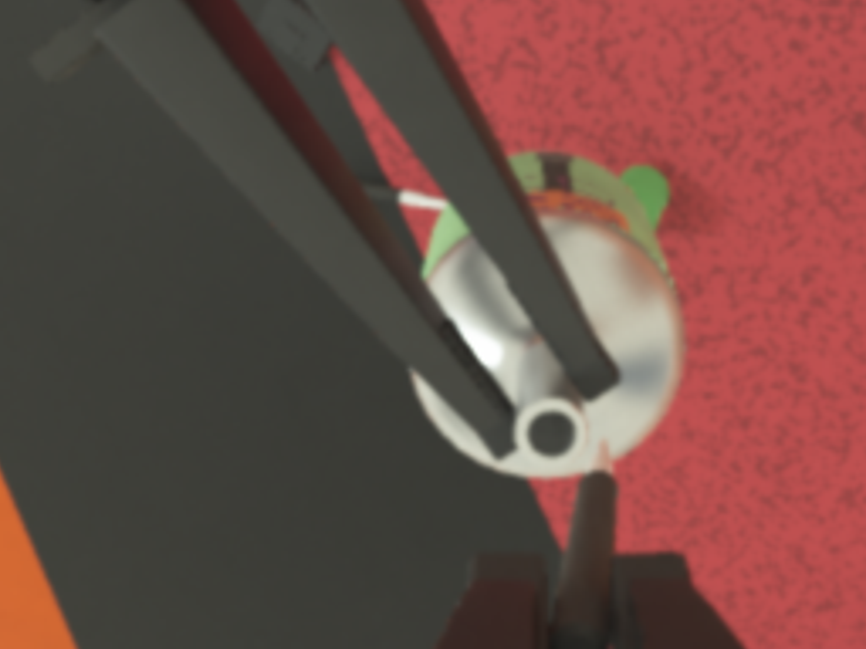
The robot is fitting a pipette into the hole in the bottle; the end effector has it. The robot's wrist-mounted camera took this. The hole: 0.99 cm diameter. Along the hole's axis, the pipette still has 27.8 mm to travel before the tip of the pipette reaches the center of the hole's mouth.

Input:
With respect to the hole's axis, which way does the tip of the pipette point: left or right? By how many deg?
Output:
Right, 3°

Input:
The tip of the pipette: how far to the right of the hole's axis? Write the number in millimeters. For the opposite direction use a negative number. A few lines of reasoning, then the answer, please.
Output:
Tip at [603, 441], hole at [551, 433]
Gap along the axis ≈ 27.8 mm
Pushed straight in, it lands at [596, 390]
Its miss has a component of 48.6 px right
Scale that way ≈ 5.18 px/mm
Offset = 48.6 / 5.18 = 9.4 mm
So: 9.4

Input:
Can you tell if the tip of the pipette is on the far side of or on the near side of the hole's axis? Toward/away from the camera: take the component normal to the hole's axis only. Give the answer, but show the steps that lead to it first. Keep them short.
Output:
Tip at [603, 441], hole at [551, 433]
Gap along the axis ≈ 27.8 mm
Pushed straight in, it lands at [596, 390]
Its miss has a component of 39.0 px to the near side
Scale that way ≈ 4.89 px/mm
Offset = 39.0 / 4.89 = 8.0 mm
So: Near side

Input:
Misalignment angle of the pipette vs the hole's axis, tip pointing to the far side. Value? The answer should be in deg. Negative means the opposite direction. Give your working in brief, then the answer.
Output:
Tip at [603, 441]
50 mm back along its center line: [595, 507]
If it were straight, that would be at [621, 563]
The difference has a component of 55.9 px to the near side
At about 6.38 px/mm, that's 55.9 / 6.38 = 8.8 mm
Its tail end leans asin(8.8 / 50) = 10° that way, so its tip points to the far side
So: 10

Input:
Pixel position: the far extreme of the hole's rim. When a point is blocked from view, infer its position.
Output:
[554, 457]

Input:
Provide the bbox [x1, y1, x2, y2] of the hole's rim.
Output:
[526, 409, 577, 457]

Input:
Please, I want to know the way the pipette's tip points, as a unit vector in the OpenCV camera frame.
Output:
[0.08, -0.24, 0.97]
